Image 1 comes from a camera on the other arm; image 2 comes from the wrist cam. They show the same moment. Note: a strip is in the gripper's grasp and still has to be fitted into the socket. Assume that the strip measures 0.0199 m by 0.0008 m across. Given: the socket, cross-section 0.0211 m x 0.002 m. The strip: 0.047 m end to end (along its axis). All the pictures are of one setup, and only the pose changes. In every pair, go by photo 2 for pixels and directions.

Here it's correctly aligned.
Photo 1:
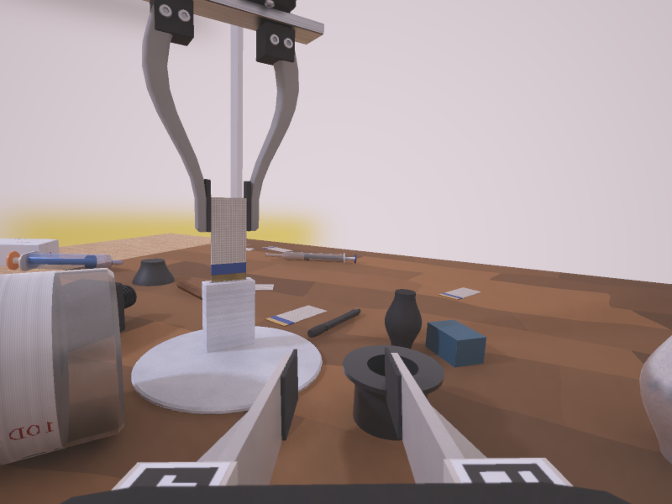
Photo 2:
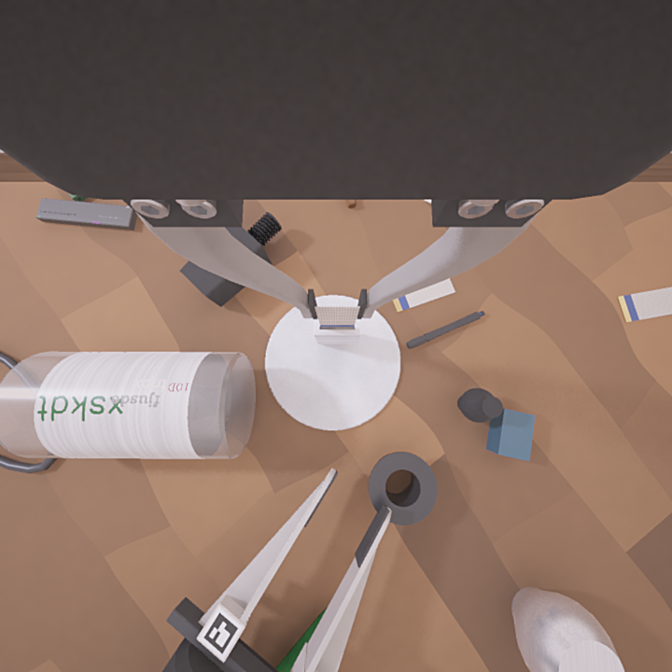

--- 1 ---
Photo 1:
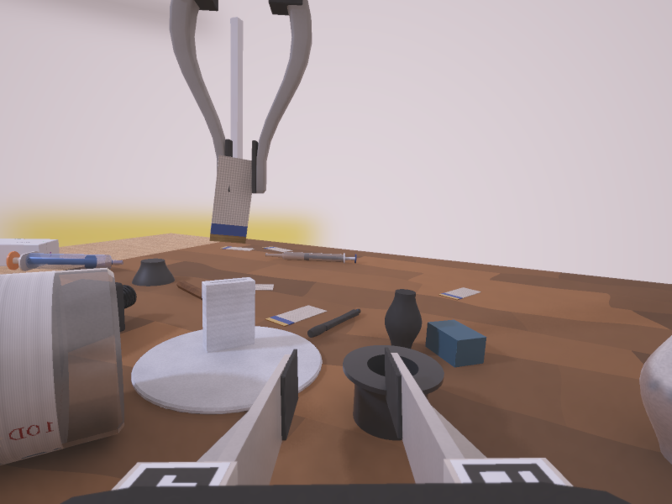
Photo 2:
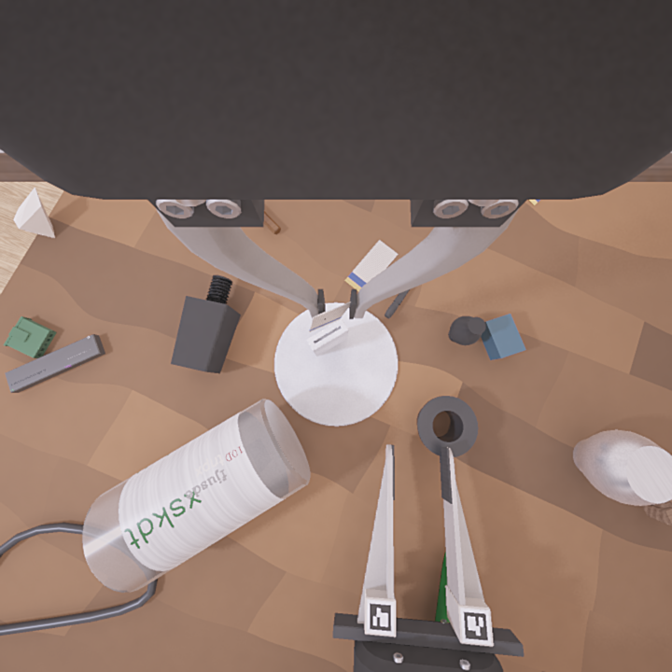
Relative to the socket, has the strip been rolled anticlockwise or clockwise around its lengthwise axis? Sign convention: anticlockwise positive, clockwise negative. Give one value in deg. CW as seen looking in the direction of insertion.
-6.8
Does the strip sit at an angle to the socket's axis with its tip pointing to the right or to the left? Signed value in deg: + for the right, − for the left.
-7.5
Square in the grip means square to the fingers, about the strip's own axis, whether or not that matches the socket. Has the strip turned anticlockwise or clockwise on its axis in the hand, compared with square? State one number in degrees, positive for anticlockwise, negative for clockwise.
24.0

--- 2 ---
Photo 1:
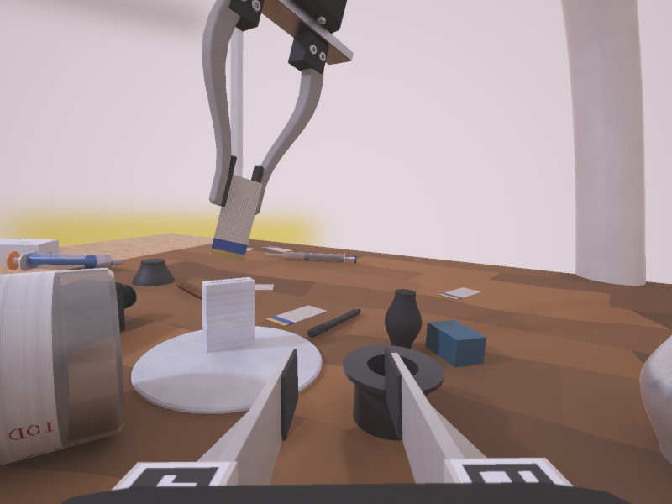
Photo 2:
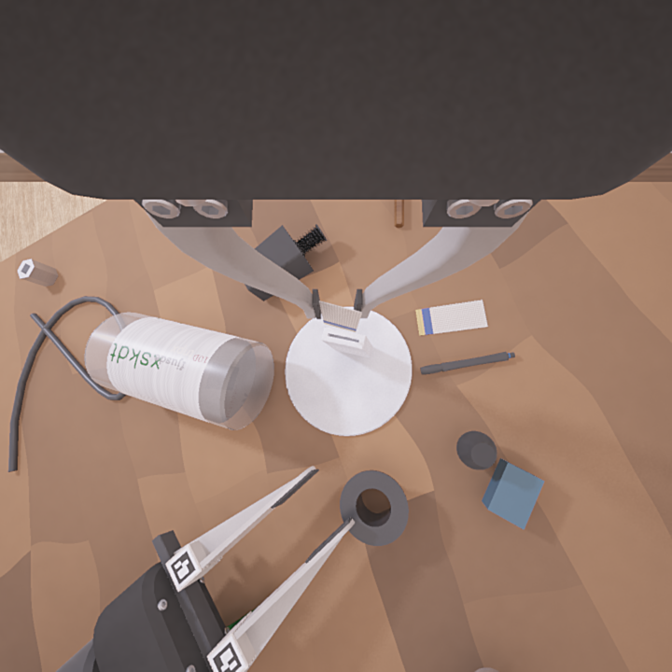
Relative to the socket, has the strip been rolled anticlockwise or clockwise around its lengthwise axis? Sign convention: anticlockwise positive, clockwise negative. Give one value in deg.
-1.2
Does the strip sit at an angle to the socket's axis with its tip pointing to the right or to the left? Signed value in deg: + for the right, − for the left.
-13.5
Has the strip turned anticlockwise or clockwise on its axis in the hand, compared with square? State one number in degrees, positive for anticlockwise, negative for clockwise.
-15.5

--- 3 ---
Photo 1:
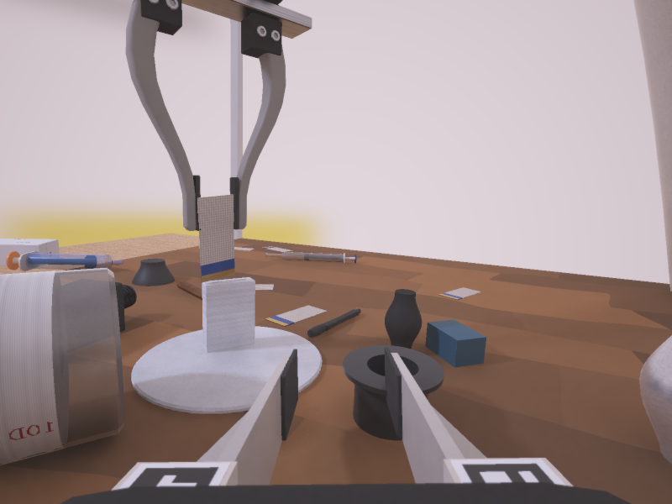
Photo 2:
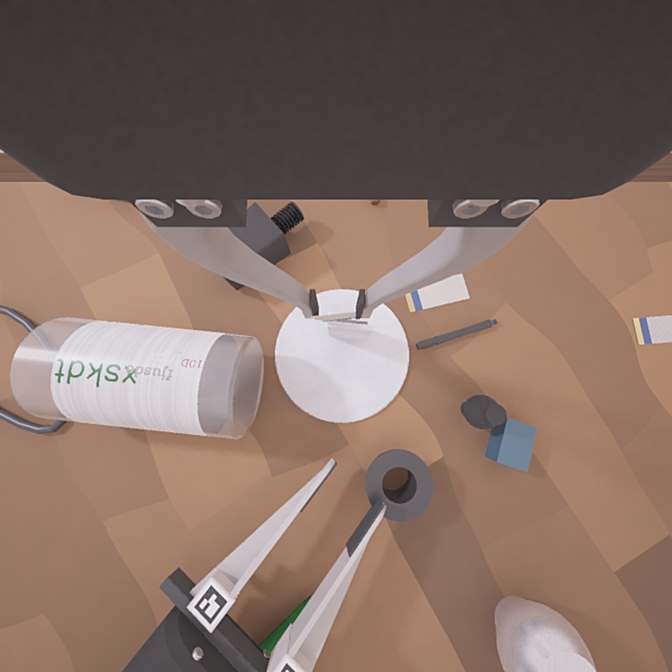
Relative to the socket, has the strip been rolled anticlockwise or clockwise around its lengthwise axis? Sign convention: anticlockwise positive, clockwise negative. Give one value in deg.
11.9
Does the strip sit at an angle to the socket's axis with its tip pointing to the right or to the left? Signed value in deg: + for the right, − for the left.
4.9
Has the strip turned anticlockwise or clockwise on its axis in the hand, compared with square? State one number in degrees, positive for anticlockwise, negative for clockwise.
6.7

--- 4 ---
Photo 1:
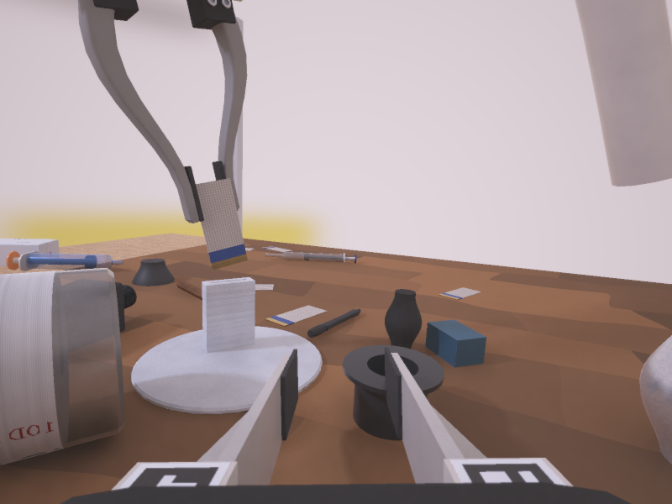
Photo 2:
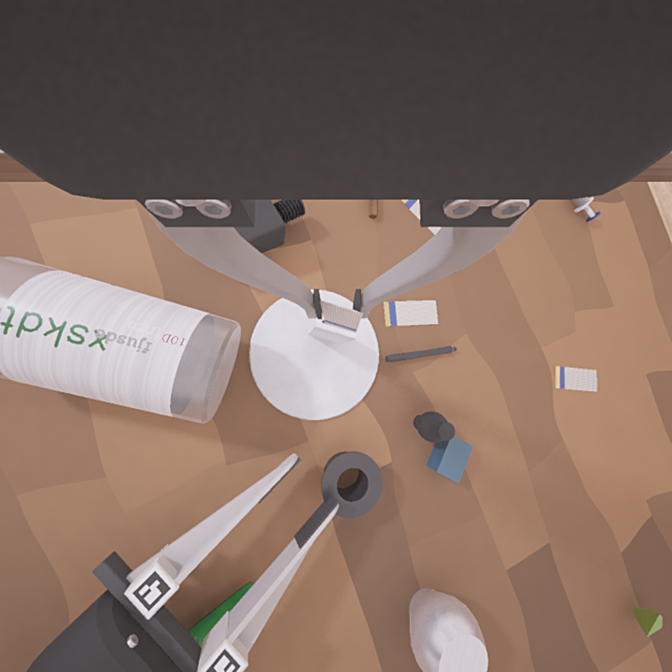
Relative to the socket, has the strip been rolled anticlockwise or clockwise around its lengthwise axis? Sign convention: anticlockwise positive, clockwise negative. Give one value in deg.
-3.1
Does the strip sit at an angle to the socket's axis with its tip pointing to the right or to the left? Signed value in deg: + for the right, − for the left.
12.4
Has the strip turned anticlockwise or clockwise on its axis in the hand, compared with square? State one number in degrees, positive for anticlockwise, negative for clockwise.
-17.7
